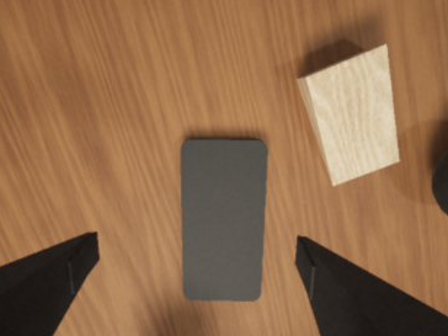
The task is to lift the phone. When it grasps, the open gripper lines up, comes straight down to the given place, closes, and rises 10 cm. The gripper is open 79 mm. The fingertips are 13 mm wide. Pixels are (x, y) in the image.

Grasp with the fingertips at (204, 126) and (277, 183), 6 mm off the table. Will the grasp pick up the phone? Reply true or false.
false
